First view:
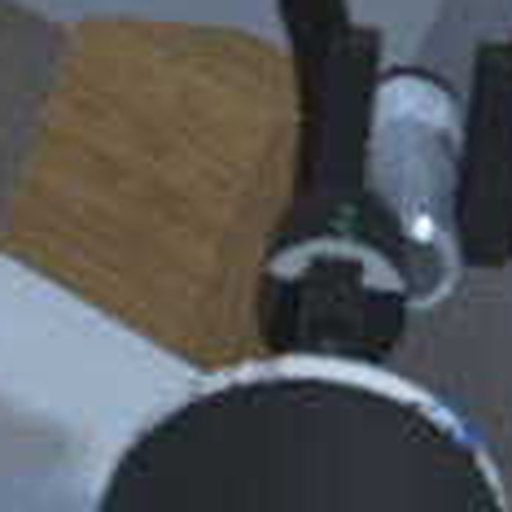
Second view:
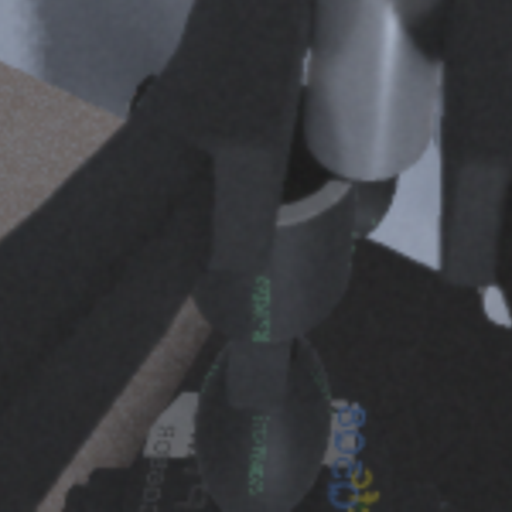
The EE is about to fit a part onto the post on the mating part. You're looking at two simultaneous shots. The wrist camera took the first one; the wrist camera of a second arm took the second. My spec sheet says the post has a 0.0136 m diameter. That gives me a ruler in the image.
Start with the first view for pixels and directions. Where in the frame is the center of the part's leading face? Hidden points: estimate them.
[338, 249]
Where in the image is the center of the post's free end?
[408, 269]
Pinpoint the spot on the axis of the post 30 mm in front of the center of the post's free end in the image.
[409, 374]
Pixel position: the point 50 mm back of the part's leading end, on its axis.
[315, 443]
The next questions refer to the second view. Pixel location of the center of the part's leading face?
[275, 147]
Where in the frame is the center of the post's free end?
[367, 138]
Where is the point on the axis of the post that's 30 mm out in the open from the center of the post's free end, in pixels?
[350, 312]
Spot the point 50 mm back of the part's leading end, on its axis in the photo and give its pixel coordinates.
[263, 420]
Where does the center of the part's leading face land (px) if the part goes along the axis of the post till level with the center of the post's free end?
[275, 146]
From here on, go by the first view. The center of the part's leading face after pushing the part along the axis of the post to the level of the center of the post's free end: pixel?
[338, 248]
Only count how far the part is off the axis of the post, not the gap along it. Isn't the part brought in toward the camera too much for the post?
Yes
